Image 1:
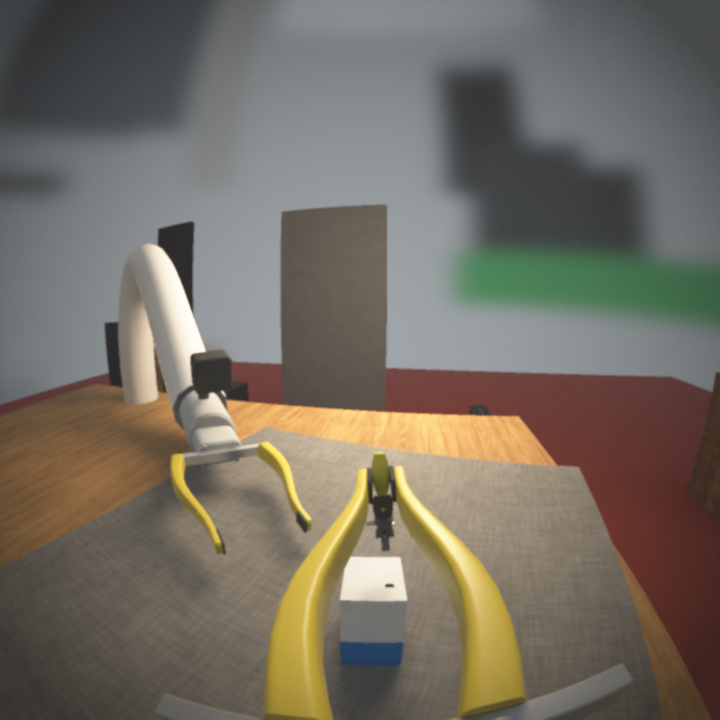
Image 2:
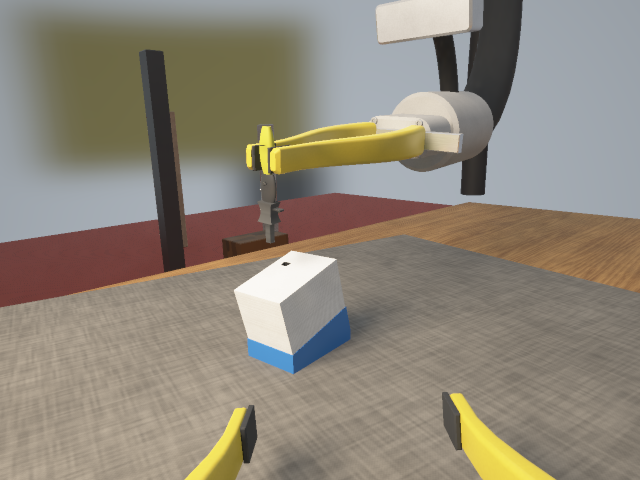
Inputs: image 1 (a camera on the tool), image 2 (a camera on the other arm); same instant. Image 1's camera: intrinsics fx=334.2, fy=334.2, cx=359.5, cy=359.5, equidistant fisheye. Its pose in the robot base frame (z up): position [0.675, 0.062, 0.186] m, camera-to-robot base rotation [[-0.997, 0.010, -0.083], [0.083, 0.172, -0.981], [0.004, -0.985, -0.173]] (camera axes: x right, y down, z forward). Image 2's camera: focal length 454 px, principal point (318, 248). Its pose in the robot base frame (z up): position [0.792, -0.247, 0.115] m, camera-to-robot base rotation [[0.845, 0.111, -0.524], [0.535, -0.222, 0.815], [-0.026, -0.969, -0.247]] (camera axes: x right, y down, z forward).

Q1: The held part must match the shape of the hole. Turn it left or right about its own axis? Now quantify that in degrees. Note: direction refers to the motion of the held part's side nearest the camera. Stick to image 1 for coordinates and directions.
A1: Hard to tell from this view: somewhere between 19 deg left and 16 deg right. A closer look or another angle would help.
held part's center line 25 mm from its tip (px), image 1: (383, 511)
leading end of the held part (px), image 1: (385, 549)
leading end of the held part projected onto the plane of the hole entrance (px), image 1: (384, 576)
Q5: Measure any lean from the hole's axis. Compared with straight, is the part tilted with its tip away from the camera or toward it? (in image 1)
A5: It's tilted with its tip away from the camera.
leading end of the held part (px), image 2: (270, 242)
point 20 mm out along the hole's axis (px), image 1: (391, 554)
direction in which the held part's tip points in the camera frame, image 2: [-0.01, 0.94, 0.34]
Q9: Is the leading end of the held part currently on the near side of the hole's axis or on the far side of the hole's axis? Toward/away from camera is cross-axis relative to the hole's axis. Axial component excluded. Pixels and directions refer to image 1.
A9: far side
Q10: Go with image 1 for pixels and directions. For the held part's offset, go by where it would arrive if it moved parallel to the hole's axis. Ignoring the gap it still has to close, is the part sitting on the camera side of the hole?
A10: No
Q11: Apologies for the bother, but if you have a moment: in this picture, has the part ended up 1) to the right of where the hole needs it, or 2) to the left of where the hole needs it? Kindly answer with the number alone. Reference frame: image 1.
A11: 2
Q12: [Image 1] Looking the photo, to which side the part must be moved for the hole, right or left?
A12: Right
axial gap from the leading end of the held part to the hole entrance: 17.9 mm
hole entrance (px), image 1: (389, 585)
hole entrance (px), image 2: (285, 264)
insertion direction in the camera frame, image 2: [0.18, 0.89, 0.42]
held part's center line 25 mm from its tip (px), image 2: (268, 193)
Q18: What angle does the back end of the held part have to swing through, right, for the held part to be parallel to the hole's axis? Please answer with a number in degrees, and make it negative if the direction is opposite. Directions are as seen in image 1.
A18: 4
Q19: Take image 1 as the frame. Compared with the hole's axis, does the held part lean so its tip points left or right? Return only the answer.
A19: right
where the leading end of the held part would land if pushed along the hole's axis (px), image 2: (277, 272)
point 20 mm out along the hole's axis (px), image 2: (277, 230)
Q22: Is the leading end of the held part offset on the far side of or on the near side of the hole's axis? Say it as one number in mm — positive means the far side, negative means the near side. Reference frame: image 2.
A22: -7.7
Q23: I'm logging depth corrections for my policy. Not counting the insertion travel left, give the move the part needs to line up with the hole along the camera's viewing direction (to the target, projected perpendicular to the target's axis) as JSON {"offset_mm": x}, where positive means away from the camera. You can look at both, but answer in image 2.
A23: {"offset_mm": 7.7}
